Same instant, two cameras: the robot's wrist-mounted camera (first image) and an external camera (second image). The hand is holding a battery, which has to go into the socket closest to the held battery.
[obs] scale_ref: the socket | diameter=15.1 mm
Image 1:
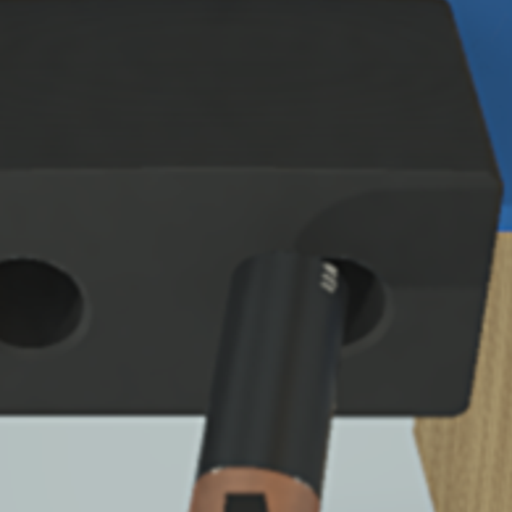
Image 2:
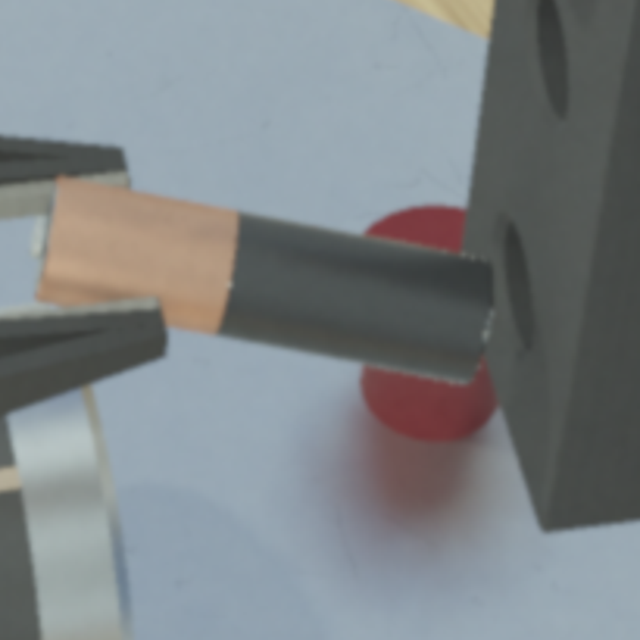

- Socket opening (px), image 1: (328, 309)
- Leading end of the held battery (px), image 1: (289, 285)
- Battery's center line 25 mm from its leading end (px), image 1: (261, 466)
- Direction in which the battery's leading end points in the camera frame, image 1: [0.15, -0.86, 0.49]
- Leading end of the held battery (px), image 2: (480, 322)
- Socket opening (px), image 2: (512, 285)
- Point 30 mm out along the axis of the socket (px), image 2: (258, 316)
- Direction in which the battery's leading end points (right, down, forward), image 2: [0.98, 0.19, 0.01]
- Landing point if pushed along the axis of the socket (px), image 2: (537, 315)
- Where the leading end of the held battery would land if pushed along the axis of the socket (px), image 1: (287, 252)
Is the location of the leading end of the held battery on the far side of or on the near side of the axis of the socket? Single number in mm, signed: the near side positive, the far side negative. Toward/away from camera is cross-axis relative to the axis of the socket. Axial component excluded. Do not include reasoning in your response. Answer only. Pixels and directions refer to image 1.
+9.4
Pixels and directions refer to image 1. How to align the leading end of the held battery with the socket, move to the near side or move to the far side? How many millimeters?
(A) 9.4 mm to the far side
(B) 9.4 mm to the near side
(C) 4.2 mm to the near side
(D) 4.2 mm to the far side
A
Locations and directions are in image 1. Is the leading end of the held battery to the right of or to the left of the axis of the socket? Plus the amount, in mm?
Left, 4.6 mm
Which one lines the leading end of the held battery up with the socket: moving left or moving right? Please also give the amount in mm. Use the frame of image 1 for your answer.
Right, 4.6 mm
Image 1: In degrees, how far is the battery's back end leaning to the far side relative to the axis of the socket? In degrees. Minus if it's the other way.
+15
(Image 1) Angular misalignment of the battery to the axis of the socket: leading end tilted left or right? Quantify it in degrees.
Right, 10°
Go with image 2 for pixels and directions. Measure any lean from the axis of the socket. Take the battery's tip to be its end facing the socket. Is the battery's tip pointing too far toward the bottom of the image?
Yes
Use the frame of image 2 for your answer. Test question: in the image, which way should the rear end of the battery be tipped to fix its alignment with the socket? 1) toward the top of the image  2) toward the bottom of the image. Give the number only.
2
